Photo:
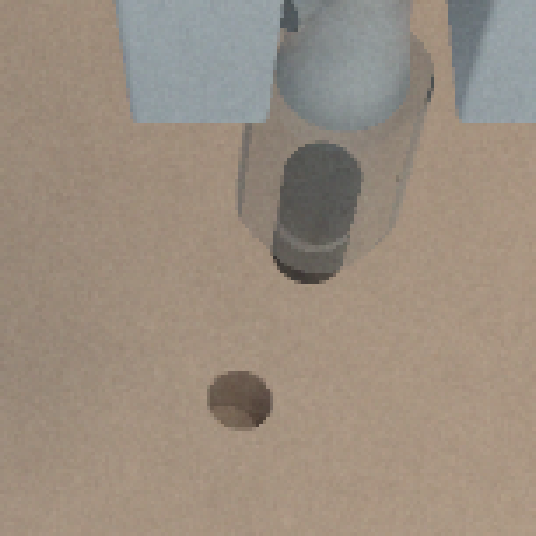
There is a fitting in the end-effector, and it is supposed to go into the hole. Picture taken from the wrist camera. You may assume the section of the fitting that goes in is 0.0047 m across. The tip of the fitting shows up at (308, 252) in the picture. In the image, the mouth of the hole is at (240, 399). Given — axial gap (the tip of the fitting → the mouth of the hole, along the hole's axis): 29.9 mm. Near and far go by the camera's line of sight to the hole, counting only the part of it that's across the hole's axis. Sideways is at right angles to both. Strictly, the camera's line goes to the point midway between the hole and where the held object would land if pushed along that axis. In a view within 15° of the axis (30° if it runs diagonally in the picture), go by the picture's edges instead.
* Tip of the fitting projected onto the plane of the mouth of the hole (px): (241, 427)
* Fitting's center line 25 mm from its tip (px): (347, 44)

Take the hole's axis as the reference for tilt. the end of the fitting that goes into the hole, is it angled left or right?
right
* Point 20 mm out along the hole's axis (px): (281, 286)
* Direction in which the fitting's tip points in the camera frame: [0.00, 0.44, 0.90]
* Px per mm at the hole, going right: 12.8
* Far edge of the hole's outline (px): (250, 372)

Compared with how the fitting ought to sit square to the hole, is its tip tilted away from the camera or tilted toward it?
Away from the camera

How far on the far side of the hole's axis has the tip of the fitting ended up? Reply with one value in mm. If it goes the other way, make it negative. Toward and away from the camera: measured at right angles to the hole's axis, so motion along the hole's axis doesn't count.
-2
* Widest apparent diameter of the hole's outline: 65 px
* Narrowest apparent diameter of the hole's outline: 58 px
